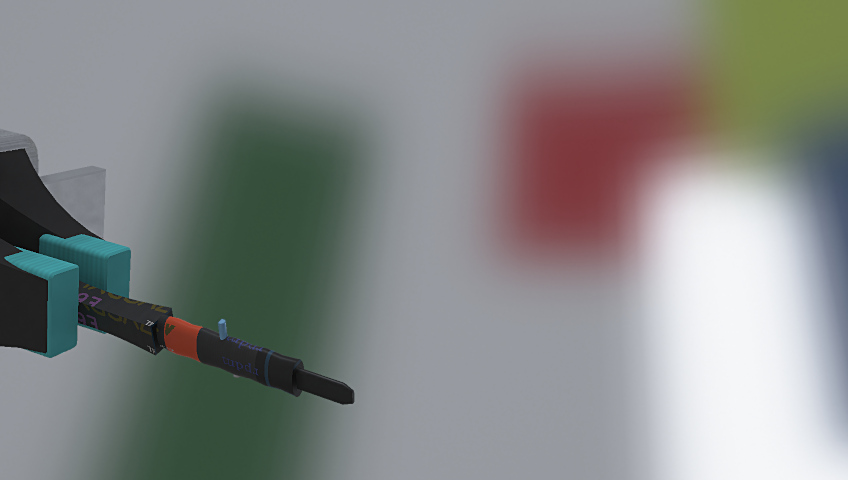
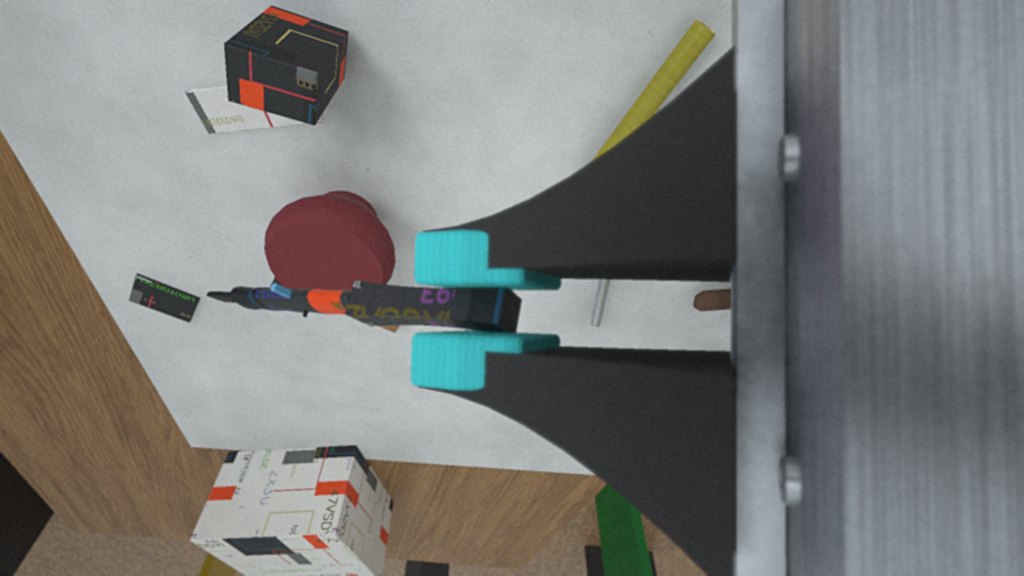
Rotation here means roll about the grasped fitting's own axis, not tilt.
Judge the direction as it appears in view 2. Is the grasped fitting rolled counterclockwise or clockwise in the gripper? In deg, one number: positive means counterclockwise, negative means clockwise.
-17.7

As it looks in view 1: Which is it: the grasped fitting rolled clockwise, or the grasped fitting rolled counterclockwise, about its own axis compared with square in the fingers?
counterclockwise

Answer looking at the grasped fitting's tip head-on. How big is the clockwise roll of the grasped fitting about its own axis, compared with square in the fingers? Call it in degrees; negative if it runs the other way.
-17.7
